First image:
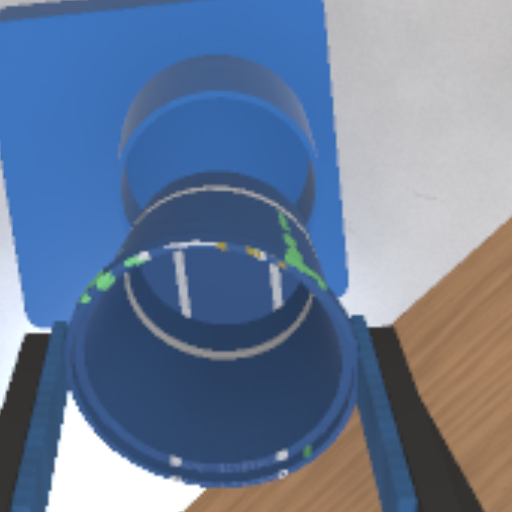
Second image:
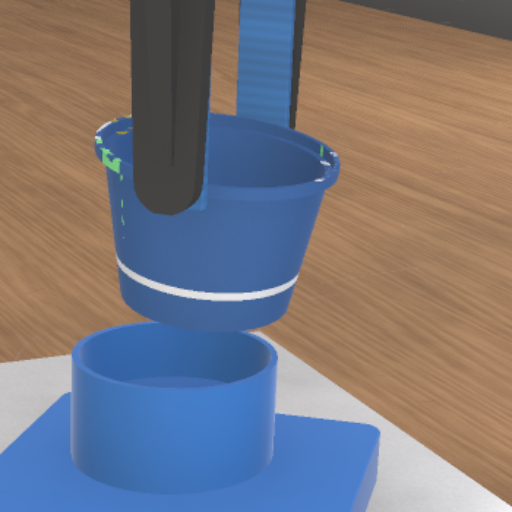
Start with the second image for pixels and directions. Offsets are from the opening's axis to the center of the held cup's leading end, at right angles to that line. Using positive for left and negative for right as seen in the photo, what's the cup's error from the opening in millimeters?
-5.0 mm

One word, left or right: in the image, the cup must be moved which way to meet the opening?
left

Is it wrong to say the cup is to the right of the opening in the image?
No

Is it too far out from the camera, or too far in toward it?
Too far in toward the camera, 1.7 mm.

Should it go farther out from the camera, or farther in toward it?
Farther out from the camera, 1.7 mm.

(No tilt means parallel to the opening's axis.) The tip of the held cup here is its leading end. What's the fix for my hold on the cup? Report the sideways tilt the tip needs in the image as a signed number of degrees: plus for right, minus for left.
3°

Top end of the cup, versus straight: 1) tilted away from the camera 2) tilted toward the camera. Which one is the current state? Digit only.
2
